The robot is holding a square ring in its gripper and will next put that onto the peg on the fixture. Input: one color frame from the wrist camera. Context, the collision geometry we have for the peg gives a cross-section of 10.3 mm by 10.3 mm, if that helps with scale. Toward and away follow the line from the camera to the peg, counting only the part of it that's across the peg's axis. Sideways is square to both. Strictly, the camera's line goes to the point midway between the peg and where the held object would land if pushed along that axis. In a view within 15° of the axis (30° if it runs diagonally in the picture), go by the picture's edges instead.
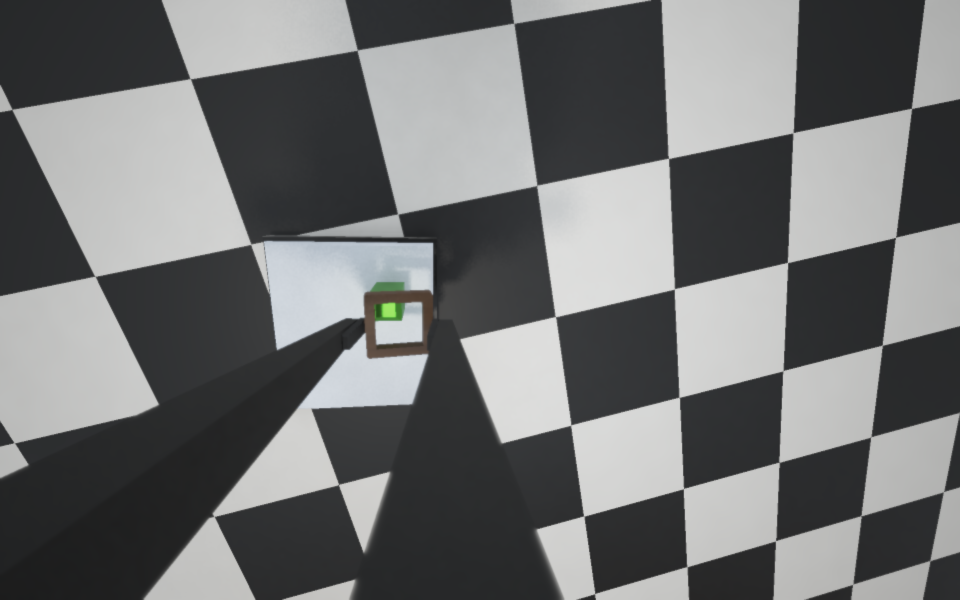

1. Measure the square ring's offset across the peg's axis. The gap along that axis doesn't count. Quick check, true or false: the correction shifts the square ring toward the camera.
True

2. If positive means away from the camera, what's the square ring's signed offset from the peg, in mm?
+2 mm

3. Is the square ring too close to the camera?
No.

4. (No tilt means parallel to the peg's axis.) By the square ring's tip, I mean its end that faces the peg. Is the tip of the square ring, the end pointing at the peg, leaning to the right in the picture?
No

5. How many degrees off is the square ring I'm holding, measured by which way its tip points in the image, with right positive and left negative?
-7.7°

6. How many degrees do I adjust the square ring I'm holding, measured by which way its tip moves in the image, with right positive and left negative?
7.7°

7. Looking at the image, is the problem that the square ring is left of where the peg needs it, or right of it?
It's right of it.
